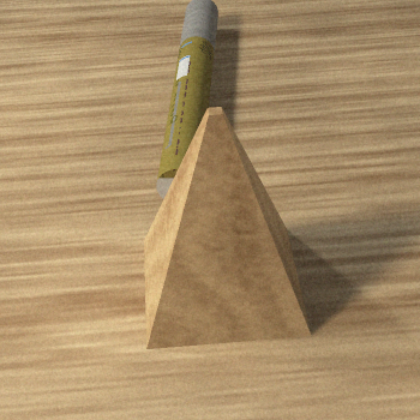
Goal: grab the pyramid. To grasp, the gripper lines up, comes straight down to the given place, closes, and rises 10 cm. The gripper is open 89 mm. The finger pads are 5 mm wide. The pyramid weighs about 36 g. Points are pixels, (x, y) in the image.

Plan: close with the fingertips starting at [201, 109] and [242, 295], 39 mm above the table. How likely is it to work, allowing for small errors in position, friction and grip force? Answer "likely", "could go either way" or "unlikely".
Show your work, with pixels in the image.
Way in: clear.
The fingers overlap it by 27 mm from their tips.
Width at the pads: 22 mm
Once gripped, the pads press on it about 20° from head-on.
Weight: about 36 g
Center of mass: [220, 244], 1 mm horizontally from the middle of where it's gripped
The pads can hold that.
Answer: likely
